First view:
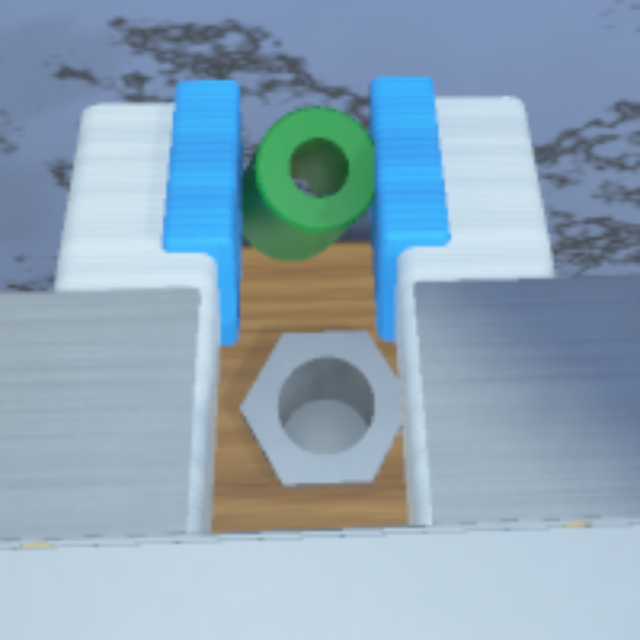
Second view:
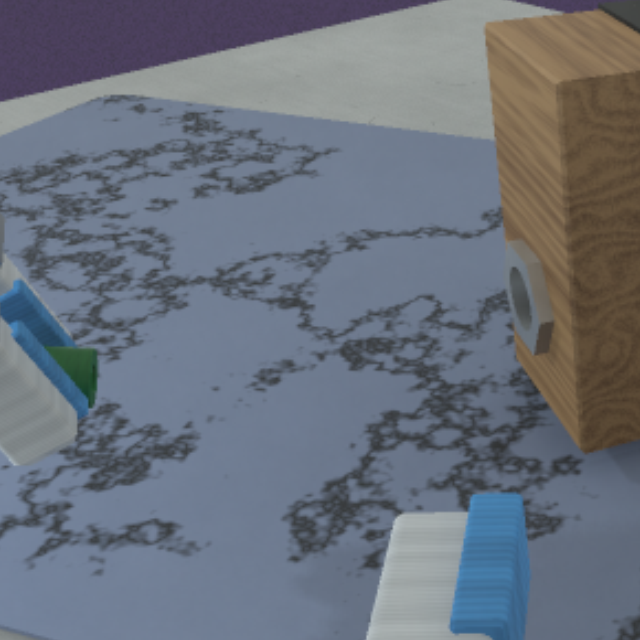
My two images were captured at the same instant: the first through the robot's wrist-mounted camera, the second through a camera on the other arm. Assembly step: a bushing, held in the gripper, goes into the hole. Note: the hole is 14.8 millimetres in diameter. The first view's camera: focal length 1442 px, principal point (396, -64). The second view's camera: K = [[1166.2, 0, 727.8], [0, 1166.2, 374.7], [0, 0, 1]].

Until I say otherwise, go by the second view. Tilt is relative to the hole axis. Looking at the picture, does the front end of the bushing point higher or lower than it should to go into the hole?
lower
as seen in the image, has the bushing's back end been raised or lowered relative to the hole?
it's been raised.
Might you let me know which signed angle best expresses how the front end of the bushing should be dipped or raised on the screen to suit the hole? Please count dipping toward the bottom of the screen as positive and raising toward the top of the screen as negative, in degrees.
-15.5°
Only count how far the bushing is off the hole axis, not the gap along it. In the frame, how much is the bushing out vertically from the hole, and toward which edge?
1.8 mm, toward the top edge
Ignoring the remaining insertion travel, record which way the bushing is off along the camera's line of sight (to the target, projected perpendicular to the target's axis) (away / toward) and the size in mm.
Toward, 5.7 mm
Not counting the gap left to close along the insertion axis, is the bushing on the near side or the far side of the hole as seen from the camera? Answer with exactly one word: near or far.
near
